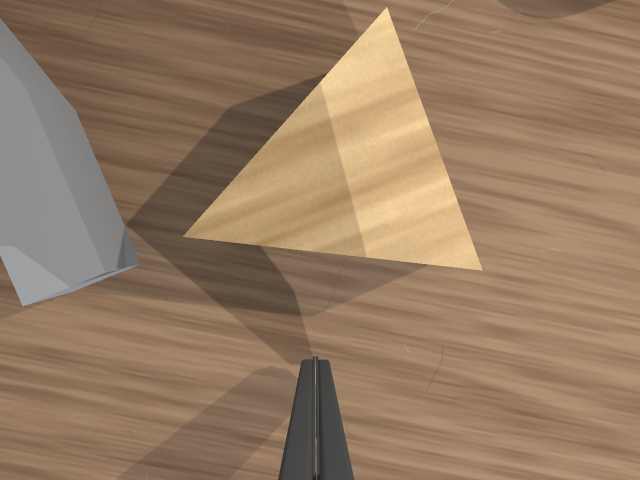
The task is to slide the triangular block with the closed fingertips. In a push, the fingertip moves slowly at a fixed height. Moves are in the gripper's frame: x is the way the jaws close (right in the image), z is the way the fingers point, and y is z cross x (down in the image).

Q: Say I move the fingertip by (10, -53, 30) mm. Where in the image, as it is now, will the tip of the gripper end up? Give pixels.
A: (346, 176)

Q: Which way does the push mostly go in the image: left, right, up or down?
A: up

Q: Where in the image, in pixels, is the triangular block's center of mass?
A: (346, 179)

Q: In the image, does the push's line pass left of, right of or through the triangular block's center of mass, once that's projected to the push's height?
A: Through it

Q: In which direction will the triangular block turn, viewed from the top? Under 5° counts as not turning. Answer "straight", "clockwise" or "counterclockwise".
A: straight
